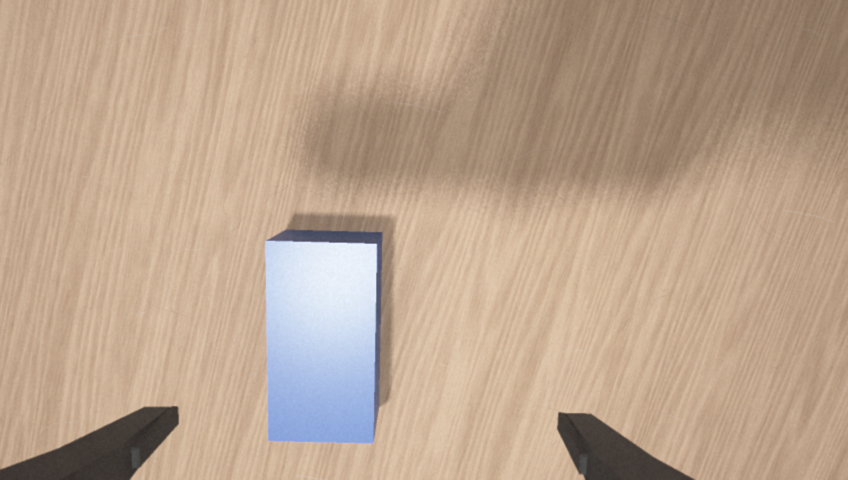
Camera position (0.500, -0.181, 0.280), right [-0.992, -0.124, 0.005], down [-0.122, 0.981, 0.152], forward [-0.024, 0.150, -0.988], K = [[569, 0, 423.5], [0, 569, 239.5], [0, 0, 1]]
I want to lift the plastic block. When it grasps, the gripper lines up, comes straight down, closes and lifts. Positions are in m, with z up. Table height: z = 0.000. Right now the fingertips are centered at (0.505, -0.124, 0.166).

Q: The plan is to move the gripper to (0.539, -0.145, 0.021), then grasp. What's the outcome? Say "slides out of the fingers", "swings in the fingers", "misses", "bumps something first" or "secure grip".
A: misses

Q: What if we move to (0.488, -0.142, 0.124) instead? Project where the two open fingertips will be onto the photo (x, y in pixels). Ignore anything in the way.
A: (305, 294) and (588, 299)

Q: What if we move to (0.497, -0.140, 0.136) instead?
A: (259, 310) and (566, 315)
